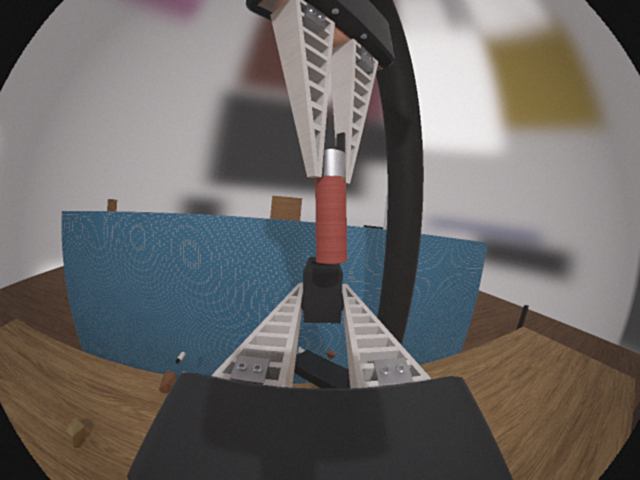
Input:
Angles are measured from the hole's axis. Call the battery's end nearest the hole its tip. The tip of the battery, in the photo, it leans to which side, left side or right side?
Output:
right

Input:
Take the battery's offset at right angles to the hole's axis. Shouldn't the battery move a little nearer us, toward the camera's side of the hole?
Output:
No

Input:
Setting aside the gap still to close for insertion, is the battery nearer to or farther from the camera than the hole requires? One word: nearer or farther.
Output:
nearer

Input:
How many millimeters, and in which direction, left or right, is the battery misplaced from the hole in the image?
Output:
6 mm, right

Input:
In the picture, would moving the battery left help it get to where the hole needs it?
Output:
Yes
